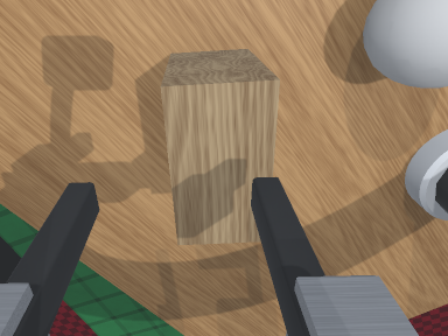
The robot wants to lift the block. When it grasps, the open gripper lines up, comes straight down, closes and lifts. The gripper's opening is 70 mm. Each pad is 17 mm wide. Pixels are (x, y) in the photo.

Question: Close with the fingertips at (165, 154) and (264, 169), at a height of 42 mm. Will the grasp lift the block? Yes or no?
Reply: Yes
